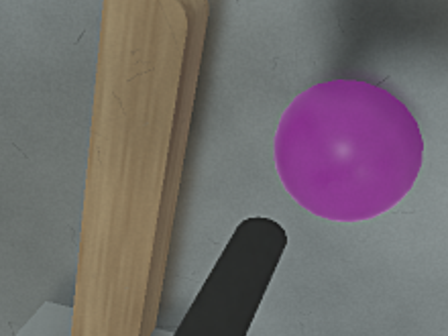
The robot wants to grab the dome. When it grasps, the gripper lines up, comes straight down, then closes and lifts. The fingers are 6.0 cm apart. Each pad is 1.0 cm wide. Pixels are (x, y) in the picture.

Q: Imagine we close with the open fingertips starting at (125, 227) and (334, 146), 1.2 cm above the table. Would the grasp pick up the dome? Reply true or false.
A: false
